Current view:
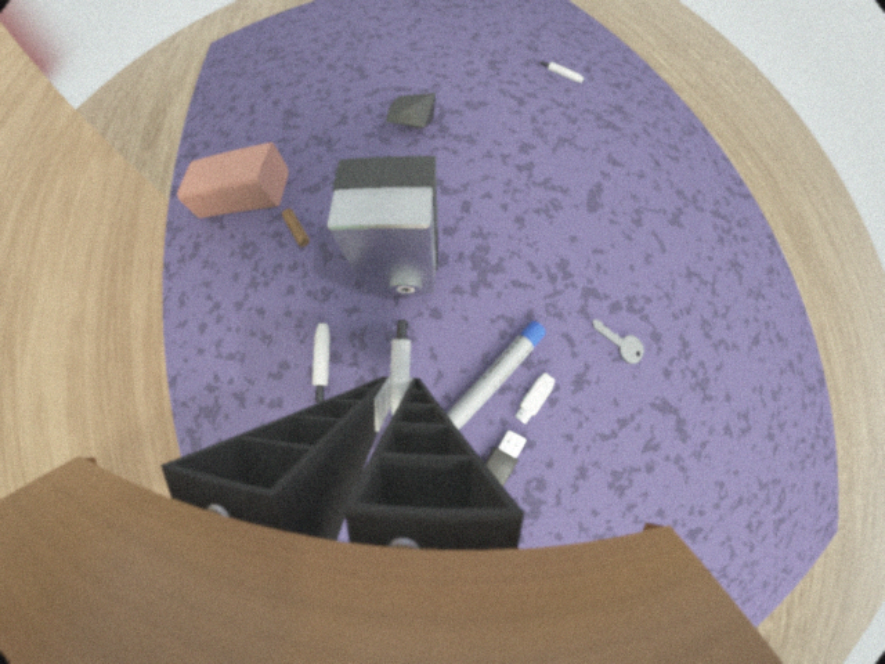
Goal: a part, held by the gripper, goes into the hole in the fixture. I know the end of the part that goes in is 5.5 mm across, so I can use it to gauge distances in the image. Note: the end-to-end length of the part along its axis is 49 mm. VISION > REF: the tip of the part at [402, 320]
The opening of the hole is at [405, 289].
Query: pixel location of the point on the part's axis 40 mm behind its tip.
[398, 397]
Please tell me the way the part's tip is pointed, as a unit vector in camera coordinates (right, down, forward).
[0.03, -0.98, 0.21]
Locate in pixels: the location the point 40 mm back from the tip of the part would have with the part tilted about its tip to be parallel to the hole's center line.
[398, 397]
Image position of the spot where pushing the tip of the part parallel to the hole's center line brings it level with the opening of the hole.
[404, 287]
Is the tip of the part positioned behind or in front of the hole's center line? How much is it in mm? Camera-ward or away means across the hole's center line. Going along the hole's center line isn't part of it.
In front, 3.7 mm
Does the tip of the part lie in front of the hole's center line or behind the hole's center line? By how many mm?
In front, 3.7 mm
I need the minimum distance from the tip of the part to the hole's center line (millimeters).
3.8 mm
